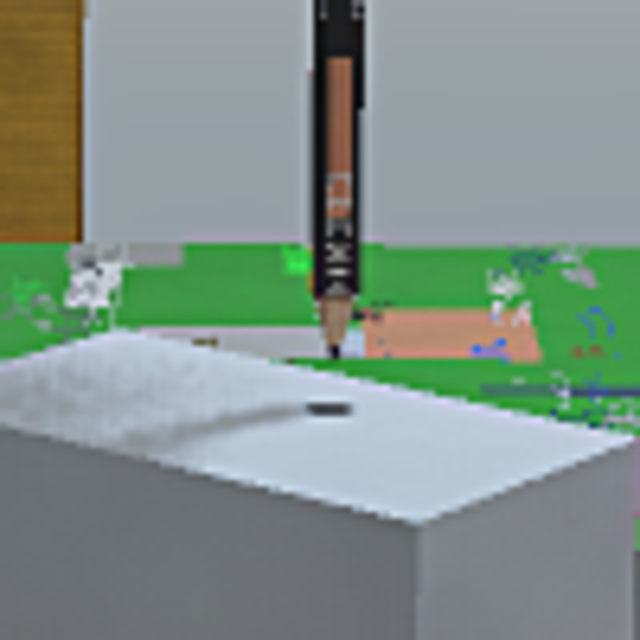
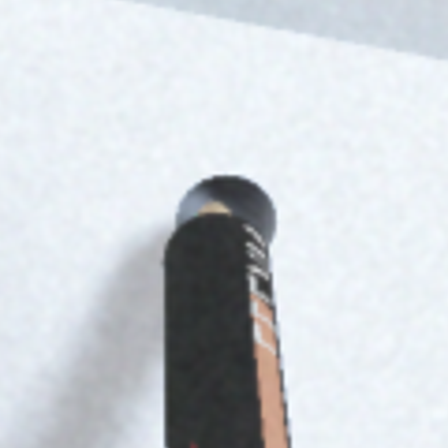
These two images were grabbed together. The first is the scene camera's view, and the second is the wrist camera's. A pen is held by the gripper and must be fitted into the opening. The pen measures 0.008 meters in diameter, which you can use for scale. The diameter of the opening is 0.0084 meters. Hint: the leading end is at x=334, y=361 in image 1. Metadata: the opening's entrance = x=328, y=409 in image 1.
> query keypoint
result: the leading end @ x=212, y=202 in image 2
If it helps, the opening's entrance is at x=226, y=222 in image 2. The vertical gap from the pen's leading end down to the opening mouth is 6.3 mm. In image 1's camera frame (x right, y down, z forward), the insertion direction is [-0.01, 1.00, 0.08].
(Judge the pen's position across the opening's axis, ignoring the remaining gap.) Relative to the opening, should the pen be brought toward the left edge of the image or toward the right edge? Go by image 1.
It should be brought toward the left edge.

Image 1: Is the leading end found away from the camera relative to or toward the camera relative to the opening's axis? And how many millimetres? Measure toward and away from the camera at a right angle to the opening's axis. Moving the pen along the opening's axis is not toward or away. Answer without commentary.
4.5 mm away

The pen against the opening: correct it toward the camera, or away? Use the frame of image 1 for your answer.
toward the camera

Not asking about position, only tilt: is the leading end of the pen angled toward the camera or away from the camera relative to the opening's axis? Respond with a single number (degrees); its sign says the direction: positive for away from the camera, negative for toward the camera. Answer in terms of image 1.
0

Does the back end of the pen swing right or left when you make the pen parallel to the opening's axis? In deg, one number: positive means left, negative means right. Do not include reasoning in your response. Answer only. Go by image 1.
0

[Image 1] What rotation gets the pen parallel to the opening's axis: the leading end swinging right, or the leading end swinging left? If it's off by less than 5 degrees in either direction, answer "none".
none
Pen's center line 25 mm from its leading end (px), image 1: x=336, y=203
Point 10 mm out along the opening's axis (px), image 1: x=328, y=345
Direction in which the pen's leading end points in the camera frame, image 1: [-0.01, 1.00, 0.08]
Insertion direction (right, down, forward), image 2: [0.00, -0.26, 0.96]
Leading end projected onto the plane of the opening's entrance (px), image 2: x=211, y=172
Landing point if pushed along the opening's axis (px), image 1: x=333, y=401

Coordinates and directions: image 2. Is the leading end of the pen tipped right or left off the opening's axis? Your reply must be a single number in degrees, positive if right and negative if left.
0

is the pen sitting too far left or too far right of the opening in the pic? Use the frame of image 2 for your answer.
too far left

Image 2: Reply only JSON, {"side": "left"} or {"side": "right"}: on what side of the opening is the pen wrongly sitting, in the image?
{"side": "left"}
